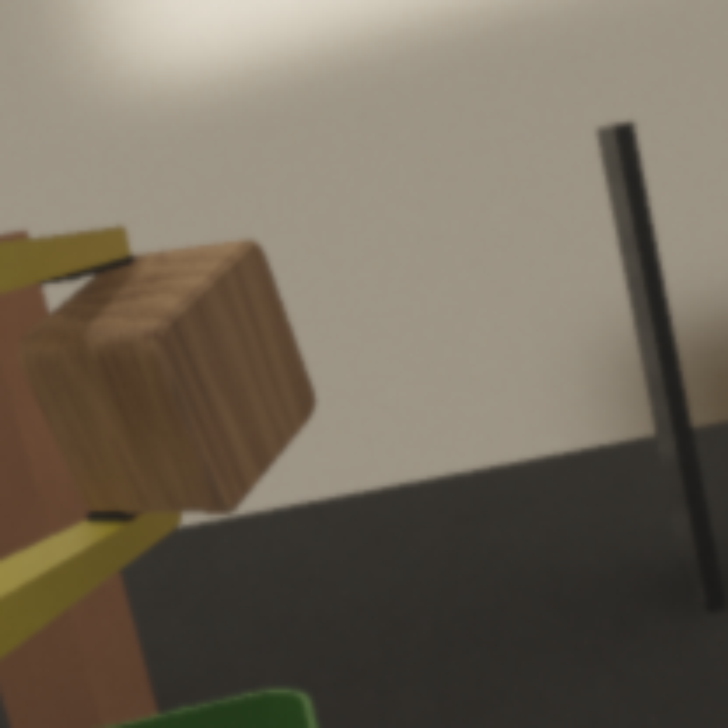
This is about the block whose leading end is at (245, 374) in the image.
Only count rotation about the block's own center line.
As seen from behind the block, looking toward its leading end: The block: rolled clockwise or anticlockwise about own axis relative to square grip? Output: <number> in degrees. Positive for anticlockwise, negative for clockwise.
-17
